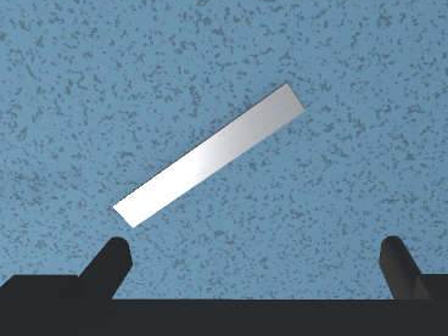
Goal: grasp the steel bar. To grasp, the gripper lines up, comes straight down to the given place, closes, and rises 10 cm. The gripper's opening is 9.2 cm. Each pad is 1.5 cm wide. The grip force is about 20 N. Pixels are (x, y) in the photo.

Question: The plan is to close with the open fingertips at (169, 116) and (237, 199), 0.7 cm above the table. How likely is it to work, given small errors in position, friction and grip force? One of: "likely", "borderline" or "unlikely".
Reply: likely
